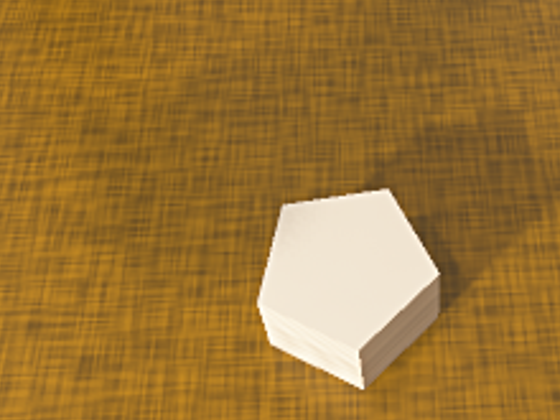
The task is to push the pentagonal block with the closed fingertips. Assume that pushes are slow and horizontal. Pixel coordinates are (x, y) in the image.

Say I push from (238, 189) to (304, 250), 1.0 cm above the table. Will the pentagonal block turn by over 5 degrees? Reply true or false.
false
